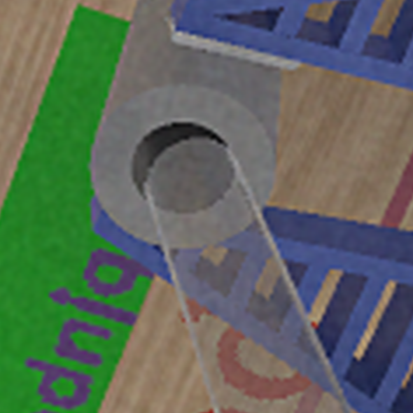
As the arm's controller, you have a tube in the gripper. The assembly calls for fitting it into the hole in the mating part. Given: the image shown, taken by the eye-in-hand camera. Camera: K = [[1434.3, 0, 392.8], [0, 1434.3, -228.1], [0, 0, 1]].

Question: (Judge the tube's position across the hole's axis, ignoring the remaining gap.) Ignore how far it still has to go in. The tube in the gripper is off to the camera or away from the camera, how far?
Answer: To the camera, 5 mm.

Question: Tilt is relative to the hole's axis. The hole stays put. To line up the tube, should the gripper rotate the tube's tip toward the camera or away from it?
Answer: Rotate the tip 5° toward the camera.

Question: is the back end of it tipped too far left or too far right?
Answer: right

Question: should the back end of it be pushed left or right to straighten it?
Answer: left

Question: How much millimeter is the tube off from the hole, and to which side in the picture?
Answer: 1 mm to the right

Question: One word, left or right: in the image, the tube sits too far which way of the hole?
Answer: right
